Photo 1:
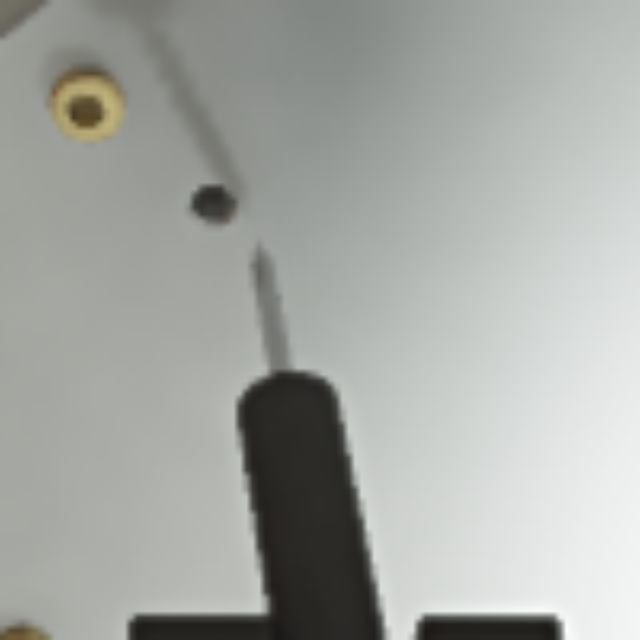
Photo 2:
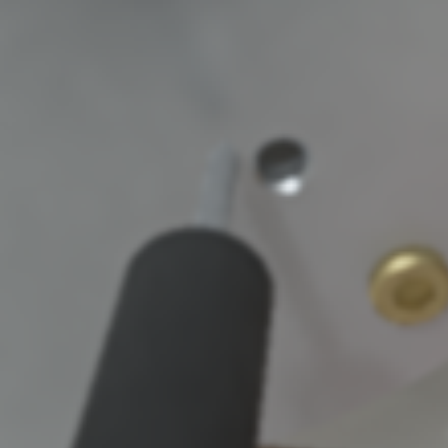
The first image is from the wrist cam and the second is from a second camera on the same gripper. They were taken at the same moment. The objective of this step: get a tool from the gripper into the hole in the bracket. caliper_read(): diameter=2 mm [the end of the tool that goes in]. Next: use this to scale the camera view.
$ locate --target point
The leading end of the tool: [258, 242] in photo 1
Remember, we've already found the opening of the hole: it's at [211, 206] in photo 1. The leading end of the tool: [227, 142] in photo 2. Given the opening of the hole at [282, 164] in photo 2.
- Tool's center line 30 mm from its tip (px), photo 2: [176, 396]
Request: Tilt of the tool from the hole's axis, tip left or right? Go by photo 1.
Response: Left
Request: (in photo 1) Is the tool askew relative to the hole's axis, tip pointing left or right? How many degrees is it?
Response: Left, 8 degrees
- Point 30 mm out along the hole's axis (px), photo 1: [193, 439]
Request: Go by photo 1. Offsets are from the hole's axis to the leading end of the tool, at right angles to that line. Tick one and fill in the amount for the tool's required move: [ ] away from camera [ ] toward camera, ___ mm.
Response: Toward camera, 2.1 mm
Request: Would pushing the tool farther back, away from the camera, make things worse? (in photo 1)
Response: Yes
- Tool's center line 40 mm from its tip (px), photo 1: [323, 607]
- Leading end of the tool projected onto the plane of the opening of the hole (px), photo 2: [226, 131]
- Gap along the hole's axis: 1.5 mm
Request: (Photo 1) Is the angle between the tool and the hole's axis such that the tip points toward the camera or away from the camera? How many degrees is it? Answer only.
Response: Toward, 4 degrees
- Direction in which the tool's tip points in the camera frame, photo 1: [-0.15, -0.77, 0.62]
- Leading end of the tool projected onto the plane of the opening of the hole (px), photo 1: [258, 232]
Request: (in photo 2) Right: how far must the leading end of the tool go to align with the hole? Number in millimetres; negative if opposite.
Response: 3.2
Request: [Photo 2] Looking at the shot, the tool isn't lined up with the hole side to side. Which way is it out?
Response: Left
